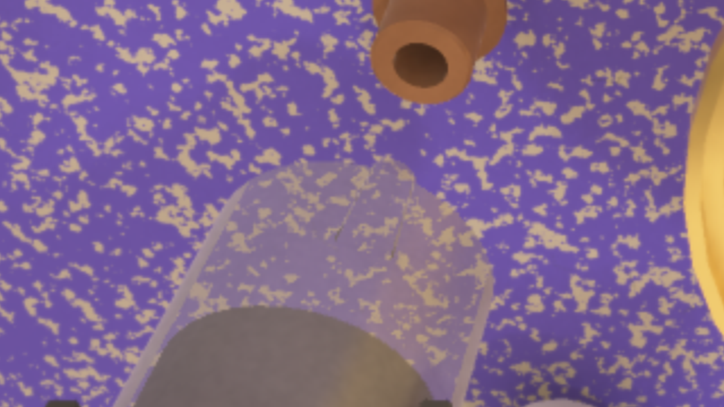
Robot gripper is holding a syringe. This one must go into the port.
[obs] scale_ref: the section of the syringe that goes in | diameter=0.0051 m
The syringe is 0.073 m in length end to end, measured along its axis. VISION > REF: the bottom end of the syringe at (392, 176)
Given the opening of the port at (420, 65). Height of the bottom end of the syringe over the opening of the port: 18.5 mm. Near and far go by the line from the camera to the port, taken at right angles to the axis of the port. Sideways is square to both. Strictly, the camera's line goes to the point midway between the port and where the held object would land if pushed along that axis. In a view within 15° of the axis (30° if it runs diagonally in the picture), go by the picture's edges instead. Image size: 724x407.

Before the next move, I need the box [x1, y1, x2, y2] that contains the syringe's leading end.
[370, 159, 415, 194]
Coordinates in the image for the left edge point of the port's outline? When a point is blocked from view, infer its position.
(393, 56)
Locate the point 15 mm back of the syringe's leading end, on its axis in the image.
(345, 293)
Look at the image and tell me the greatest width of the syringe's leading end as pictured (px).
46
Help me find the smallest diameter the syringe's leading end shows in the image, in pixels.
33
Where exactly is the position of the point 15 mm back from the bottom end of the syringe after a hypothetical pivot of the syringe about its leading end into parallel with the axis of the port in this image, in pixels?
(353, 293)
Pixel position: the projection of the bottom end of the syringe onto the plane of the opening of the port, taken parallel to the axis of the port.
(431, 61)
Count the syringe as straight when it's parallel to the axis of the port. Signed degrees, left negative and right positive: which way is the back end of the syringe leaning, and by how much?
-2.4°
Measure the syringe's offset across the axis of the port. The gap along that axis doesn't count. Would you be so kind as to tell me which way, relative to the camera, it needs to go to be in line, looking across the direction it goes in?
Away from the camera
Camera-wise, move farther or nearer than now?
Farther
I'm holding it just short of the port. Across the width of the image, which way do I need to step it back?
To the left.
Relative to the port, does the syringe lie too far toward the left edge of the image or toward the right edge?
It lies too far toward the right edge.
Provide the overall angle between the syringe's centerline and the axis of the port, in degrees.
2.6
